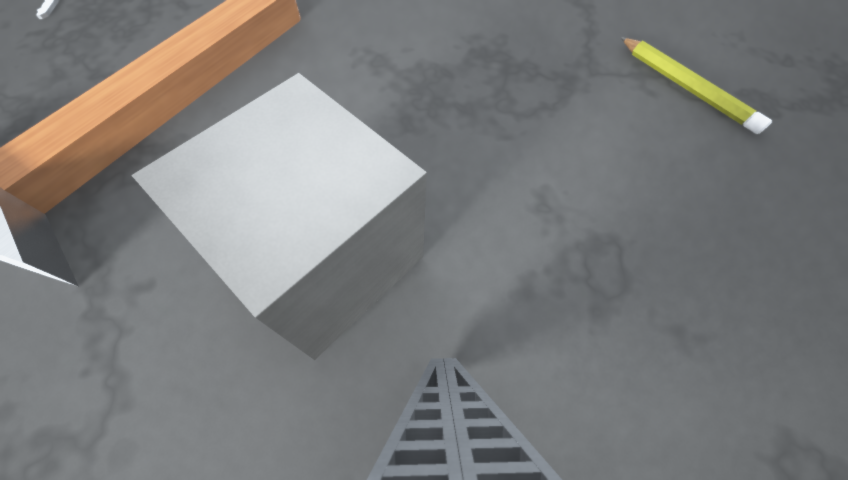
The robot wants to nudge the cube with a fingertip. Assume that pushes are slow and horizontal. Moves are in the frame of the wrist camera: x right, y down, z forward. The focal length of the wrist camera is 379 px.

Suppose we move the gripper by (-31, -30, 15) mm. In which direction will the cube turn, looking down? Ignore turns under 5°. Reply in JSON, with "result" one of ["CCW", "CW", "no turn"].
{"result": "no turn"}

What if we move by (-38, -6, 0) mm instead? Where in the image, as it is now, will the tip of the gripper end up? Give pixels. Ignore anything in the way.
(336, 353)
